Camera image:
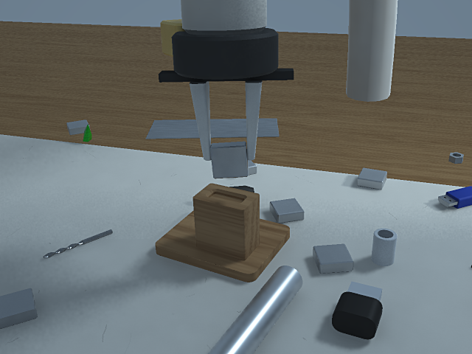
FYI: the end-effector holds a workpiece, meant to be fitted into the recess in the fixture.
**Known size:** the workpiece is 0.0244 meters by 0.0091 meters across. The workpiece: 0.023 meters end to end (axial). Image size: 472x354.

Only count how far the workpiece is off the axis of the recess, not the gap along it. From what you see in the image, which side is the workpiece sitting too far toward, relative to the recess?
The right

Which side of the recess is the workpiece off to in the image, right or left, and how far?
Right, 4.1 mm

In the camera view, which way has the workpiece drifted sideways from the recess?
To the right

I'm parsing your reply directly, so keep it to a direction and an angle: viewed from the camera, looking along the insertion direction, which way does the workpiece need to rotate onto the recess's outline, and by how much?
clockwise 25°

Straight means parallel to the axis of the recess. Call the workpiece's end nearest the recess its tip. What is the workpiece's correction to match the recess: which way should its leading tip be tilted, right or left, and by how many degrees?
Left, 3 degrees

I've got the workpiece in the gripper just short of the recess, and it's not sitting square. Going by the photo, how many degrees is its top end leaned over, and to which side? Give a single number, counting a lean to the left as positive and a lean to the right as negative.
3°

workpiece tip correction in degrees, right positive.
-3

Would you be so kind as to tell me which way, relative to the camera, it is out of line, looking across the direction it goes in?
Toward the camera

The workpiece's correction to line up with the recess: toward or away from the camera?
Away
